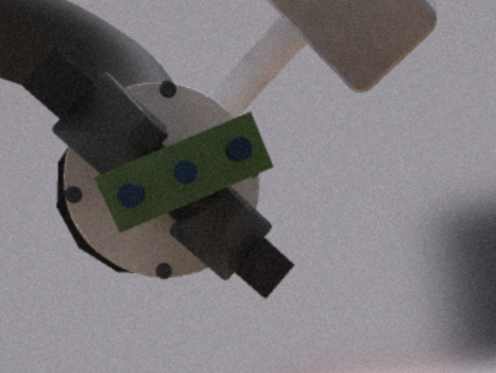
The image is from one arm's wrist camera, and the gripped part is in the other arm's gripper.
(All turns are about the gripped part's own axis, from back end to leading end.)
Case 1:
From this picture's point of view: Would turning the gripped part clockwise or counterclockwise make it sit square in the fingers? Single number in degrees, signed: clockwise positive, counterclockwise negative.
-25
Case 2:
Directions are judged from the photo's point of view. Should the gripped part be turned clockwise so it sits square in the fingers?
no
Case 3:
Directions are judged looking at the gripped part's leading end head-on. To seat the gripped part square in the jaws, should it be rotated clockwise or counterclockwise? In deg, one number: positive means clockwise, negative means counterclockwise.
-25
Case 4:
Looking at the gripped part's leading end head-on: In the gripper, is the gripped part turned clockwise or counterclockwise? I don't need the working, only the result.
clockwise
